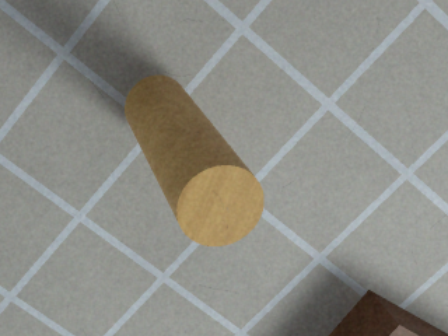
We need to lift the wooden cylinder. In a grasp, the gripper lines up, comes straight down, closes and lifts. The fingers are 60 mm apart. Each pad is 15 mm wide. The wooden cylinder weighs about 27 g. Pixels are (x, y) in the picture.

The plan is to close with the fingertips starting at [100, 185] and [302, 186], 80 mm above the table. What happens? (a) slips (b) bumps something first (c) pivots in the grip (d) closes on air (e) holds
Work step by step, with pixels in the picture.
Way in: clear.
The fingers overlap it by 22 mm from their tips.
Width at the pads: 23 mm
Once gripped, the pads press on it head-on.
Weight: about 27 g
Center of mass: [182, 148], 2 mm horizontally from the middle of where it's gripped
The pads can hold that.
Answer: e
